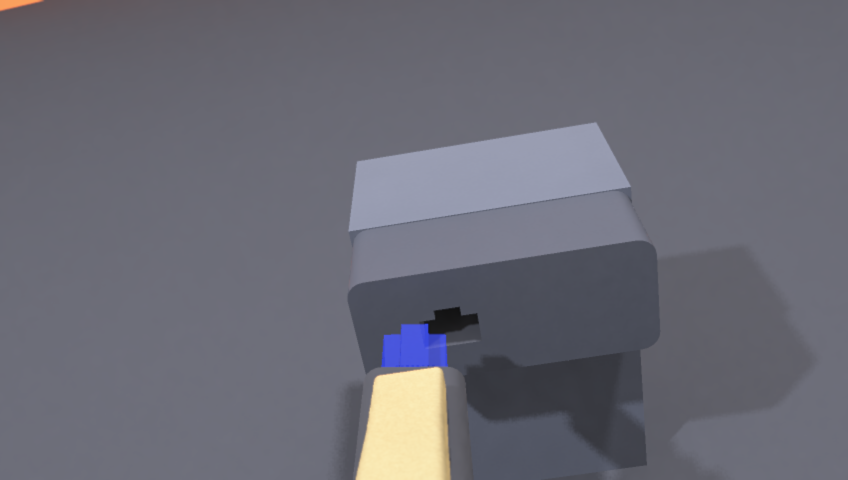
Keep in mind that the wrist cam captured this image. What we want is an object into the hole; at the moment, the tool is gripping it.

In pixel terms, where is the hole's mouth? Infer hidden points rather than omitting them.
(450, 331)
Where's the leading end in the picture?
(415, 349)
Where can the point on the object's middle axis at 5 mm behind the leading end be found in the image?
(414, 362)
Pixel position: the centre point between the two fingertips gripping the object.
(420, 435)
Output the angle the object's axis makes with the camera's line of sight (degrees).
30.6°
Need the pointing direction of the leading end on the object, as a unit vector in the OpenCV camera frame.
[0.00, -0.40, 0.92]
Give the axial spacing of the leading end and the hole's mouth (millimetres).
13.7 mm
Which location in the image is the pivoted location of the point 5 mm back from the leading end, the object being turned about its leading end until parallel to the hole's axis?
(415, 365)
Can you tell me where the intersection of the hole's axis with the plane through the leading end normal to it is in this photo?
(454, 371)
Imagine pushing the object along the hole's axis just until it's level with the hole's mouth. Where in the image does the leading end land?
(414, 309)
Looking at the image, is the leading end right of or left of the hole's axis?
left
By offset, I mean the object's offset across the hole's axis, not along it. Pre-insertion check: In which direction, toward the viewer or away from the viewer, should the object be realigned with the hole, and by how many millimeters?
Away from the viewer, 5.8 mm
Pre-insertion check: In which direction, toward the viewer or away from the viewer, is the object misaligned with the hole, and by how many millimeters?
Toward the viewer, 5.8 mm
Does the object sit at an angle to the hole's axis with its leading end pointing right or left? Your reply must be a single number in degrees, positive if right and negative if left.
0.7
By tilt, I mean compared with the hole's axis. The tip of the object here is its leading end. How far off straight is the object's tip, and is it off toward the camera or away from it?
5.2°, away from the camera
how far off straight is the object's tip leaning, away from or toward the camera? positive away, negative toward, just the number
+5.2°
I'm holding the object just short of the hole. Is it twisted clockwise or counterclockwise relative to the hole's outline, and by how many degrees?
Clockwise, 9.2 degrees.
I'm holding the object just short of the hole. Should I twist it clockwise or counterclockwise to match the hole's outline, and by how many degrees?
Counterclockwise, 9.2 degrees.
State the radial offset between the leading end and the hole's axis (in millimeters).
9.3 mm
